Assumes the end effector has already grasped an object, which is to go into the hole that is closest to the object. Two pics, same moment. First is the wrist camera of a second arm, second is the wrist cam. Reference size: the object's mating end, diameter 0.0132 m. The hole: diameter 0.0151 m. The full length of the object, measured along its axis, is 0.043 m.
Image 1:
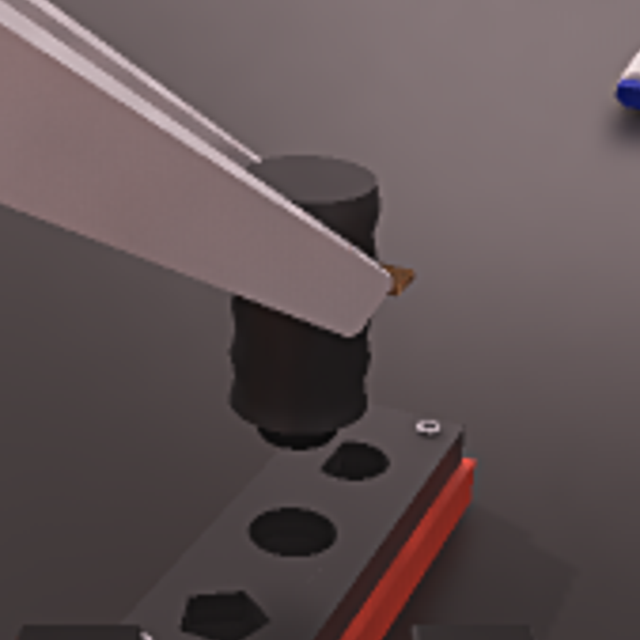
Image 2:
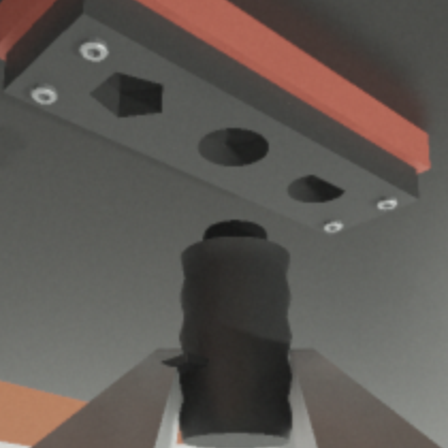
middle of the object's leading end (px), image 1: [297, 430]
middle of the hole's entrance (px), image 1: [292, 531]
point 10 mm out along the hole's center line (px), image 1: [294, 481]
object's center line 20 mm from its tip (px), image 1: [301, 318]
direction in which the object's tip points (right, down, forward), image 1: [-0.03, 0.88, 0.47]
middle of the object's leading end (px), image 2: [235, 233]
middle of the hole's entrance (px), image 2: [233, 148]
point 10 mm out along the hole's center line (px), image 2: [233, 191]
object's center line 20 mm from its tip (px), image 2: [235, 327]
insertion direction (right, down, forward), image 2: [0.00, -0.97, 0.23]
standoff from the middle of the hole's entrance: 19 mm
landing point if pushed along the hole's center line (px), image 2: [235, 148]
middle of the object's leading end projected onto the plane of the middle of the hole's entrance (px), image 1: [292, 530]

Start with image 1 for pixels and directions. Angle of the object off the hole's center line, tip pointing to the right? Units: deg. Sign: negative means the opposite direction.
0

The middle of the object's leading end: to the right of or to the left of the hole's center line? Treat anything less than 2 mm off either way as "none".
none

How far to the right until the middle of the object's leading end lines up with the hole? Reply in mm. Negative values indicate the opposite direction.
0
